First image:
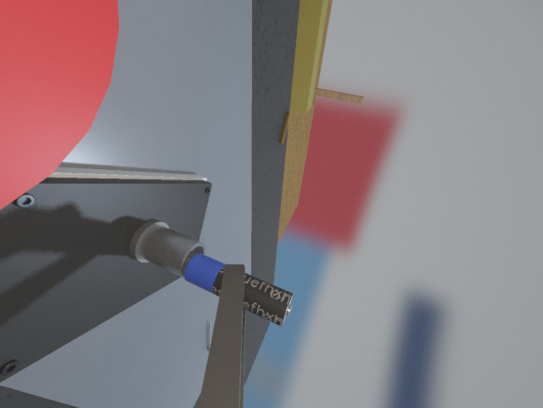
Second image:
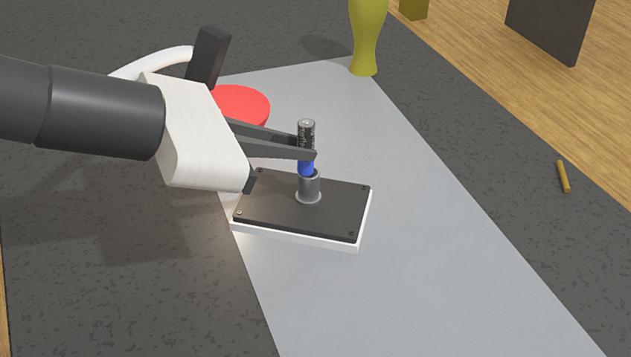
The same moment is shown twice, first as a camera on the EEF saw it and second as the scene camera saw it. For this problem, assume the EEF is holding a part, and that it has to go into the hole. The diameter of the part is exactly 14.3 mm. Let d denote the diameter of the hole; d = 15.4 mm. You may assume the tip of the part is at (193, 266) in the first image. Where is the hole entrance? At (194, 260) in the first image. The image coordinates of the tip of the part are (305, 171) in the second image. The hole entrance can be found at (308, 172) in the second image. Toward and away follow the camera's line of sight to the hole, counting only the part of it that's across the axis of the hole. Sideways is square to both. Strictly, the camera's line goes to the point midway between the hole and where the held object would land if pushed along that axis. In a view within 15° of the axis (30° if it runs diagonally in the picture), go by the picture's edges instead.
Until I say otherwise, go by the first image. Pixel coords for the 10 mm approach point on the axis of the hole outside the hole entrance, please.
(211, 267)
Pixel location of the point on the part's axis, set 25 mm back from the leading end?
(237, 286)
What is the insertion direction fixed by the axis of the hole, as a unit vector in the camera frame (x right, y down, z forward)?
[-0.92, -0.31, 0.26]
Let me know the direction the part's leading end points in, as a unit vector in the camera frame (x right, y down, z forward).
[-0.92, -0.31, 0.26]
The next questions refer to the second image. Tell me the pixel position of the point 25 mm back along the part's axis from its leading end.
(305, 147)
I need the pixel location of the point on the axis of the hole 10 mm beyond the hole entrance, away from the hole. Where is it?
(309, 163)
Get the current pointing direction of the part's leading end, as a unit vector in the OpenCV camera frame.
[-0.02, 0.77, 0.63]
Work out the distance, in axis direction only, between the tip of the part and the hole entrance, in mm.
2.0
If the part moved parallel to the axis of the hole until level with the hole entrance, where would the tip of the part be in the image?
(305, 172)
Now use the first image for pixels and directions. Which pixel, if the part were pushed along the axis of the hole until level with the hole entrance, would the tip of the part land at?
(190, 265)
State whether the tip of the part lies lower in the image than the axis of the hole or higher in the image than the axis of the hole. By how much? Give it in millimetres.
2.9 mm lower
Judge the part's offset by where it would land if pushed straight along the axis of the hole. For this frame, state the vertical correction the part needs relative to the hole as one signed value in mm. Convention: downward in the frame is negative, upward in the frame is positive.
+2.9 mm
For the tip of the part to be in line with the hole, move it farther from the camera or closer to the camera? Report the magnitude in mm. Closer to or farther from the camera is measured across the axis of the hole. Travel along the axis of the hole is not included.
1.4 mm farther
